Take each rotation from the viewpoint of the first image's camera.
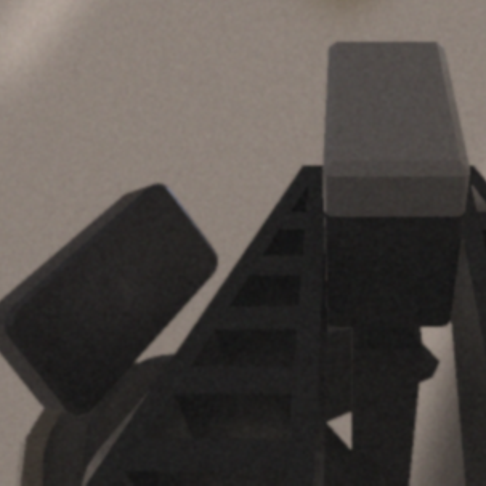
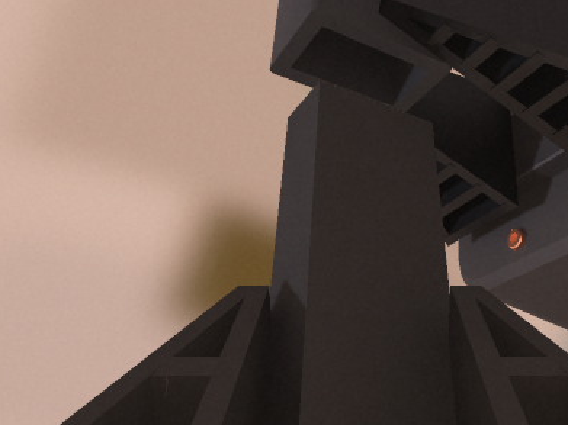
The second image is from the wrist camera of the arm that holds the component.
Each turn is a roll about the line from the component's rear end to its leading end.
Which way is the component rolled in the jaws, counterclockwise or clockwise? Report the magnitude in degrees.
Counterclockwise, 31°

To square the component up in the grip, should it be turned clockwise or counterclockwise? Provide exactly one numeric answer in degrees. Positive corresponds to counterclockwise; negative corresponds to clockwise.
-31

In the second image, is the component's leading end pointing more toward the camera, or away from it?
Away
